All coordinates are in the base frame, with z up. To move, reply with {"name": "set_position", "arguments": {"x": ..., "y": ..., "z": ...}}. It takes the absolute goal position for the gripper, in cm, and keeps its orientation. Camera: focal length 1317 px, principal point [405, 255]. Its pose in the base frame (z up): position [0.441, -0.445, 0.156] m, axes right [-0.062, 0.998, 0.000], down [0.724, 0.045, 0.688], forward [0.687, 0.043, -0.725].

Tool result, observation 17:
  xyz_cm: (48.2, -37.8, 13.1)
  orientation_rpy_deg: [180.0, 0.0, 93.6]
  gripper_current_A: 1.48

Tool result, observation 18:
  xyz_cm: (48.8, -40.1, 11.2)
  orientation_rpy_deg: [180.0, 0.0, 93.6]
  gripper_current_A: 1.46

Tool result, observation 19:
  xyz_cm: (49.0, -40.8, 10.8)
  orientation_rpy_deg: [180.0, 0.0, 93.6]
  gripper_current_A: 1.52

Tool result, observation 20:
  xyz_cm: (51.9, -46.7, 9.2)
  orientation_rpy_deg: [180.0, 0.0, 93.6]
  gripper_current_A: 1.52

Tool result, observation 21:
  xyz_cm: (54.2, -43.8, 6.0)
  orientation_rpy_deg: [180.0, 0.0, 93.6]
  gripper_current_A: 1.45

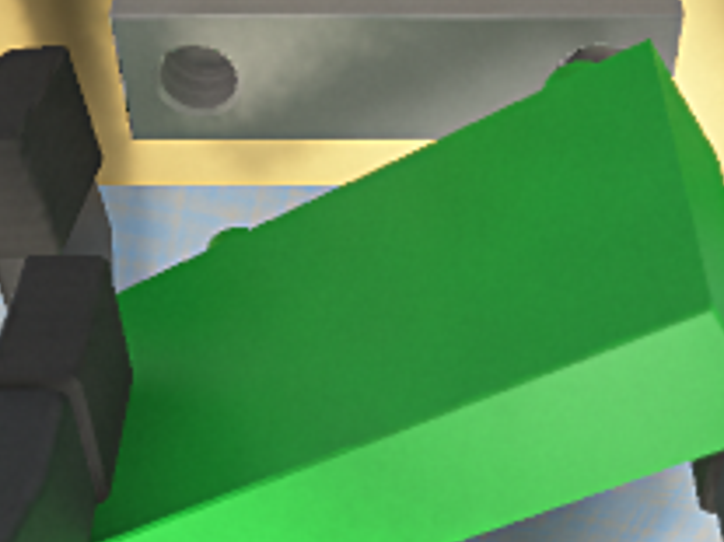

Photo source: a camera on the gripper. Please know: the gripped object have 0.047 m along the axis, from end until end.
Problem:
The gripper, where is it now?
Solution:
(54.2, -43.8, 6.0)
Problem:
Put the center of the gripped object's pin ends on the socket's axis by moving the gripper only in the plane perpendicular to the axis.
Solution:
{"name": "set_position", "arguments": {"x": 53.3, "y": -43.9, "z": 6.0}}
